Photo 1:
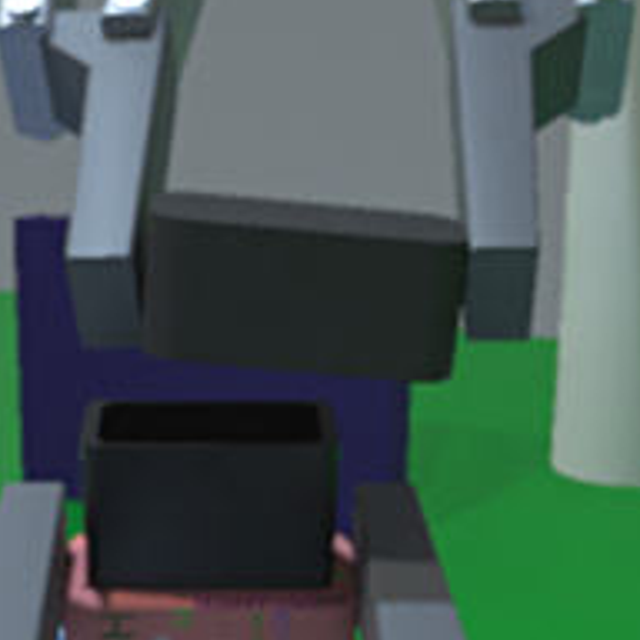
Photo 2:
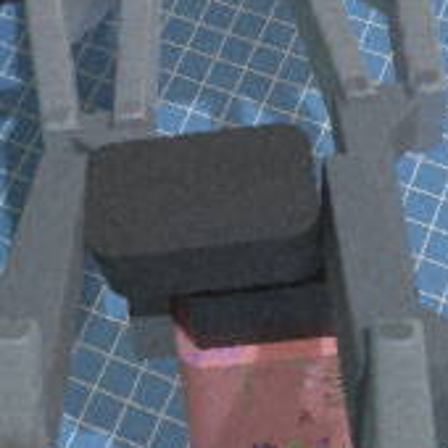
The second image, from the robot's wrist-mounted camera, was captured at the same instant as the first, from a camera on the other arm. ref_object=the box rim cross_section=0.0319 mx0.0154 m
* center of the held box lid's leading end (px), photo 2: [211, 234]
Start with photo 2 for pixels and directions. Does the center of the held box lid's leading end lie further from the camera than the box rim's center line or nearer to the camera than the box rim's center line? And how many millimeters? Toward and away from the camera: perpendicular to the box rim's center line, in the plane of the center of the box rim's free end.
1.4 mm nearer
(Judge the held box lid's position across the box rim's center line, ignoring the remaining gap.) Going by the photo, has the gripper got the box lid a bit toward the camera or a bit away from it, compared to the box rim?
A bit toward the camera, 1.4 mm.
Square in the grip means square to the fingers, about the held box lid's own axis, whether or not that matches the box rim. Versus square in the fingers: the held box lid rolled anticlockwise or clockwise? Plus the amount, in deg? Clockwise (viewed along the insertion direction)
4 degrees anticlockwise
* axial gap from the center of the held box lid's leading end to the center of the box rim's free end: 9.2 mm
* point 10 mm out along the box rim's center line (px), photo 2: [271, 222]
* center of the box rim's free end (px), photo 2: [271, 252]
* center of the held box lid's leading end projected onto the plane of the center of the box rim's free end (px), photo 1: [293, 420]
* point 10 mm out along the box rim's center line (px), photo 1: [210, 346]
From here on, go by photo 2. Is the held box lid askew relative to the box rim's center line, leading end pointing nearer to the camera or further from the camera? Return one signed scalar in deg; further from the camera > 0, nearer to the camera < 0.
6
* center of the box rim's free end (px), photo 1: [210, 422]
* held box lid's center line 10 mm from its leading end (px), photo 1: [303, 270]
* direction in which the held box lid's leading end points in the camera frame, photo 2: [0.12, 0.48, 0.87]
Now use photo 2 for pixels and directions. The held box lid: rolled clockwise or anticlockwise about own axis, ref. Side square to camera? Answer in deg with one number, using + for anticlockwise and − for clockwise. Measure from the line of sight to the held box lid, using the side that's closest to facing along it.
-9
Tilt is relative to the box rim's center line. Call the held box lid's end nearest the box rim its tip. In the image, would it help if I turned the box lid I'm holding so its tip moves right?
No
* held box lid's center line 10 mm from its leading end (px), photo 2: [204, 207]
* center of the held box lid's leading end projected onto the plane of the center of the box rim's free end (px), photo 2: [213, 262]
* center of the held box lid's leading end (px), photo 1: [295, 350]
